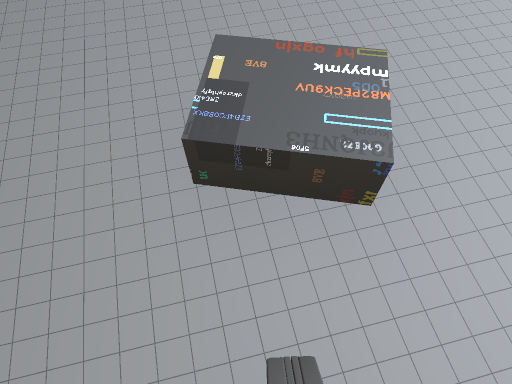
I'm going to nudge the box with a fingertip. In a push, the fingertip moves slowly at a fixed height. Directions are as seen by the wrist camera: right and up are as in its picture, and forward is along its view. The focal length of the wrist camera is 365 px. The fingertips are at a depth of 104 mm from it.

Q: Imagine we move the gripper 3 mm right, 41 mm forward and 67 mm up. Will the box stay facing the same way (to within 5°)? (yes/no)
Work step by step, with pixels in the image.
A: The push goes from (290, 363) to (288, 145).
In the image, it goes mostly up.
The center of mass is at (290, 116).
The push's line passes through the center of mass.
Pushing up, through the center of mass, slides it with almost no turn.
Answer: yes

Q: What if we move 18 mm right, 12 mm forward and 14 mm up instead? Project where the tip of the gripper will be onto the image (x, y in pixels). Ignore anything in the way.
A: (343, 302)

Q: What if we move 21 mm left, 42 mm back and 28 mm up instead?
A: (191, 313)
